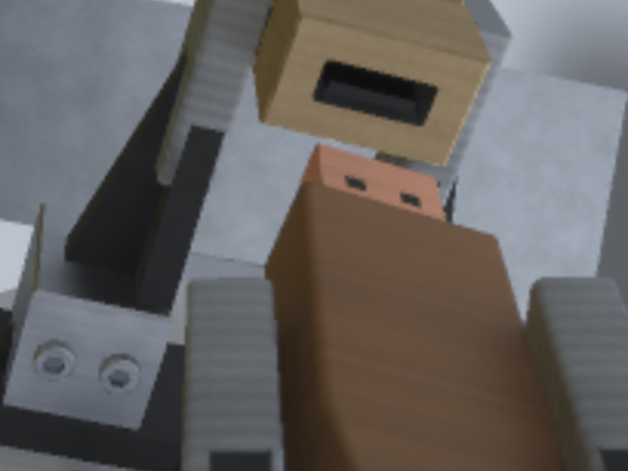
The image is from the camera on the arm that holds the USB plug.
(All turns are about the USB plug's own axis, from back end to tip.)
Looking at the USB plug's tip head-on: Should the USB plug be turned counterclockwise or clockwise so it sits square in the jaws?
clockwise

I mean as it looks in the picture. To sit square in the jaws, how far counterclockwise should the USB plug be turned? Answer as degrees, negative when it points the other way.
19

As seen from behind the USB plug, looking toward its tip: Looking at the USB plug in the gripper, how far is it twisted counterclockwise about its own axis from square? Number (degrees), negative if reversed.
-19
